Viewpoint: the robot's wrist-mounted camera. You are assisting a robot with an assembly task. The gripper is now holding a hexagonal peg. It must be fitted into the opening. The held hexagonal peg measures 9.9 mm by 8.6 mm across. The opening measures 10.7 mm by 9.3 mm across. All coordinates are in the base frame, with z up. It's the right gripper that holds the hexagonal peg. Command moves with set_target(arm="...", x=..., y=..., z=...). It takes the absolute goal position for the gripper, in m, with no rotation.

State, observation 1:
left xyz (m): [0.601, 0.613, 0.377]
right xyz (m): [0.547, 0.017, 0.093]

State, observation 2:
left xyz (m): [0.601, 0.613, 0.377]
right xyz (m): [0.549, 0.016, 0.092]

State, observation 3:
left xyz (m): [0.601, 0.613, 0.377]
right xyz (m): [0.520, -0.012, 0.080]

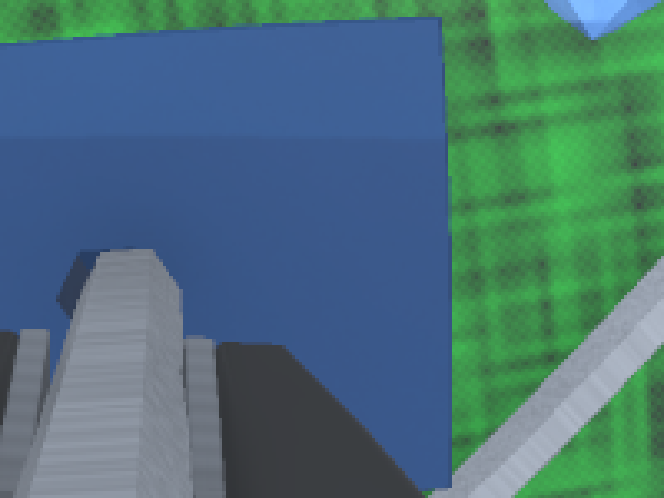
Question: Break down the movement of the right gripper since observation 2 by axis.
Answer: [-0.029, -0.028, -0.012]
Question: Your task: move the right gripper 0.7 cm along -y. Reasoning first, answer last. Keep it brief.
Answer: Now at [0.520, -0.012, 0.080]
Move by [0.000, -0.007, 0.000]
x: 0.520 + 0.000 = 0.520
y: -0.012 - 0.007 = -0.019
z: 0.080 + 0.000 = 0.080
Answer: set_target(arm="right", x=0.520, y=-0.019, z=0.080)
